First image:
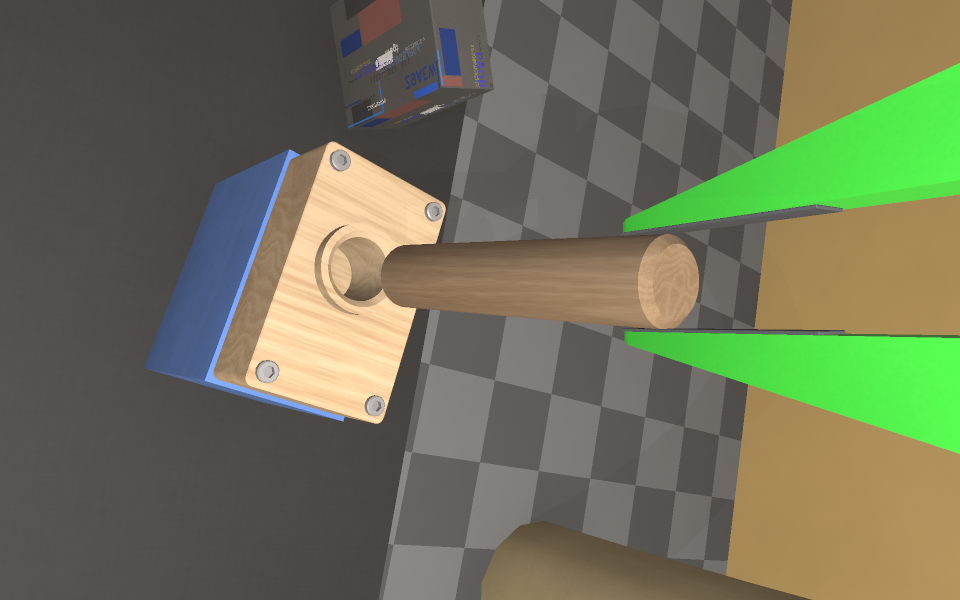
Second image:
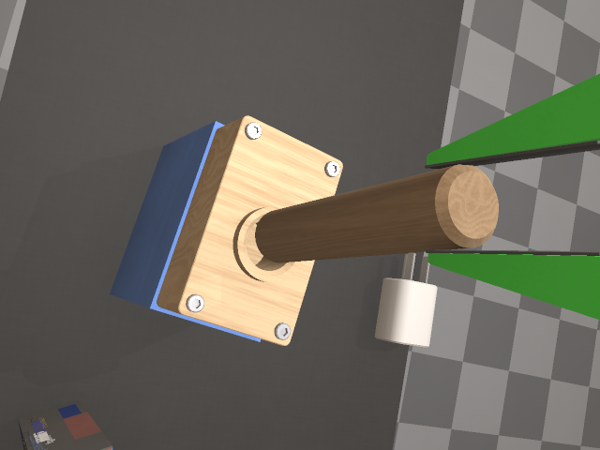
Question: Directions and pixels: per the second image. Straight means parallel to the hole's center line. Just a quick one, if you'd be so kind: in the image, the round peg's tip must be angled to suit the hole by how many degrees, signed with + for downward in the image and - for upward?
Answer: -4°
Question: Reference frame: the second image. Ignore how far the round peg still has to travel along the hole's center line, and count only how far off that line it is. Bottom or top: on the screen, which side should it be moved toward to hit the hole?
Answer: bottom
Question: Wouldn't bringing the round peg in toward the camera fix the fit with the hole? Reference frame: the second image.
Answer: No
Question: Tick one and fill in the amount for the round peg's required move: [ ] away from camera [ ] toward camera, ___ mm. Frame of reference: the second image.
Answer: Away from camera, 5.9 mm
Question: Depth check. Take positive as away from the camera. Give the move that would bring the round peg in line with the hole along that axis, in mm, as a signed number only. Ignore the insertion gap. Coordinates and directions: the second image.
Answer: +5.9
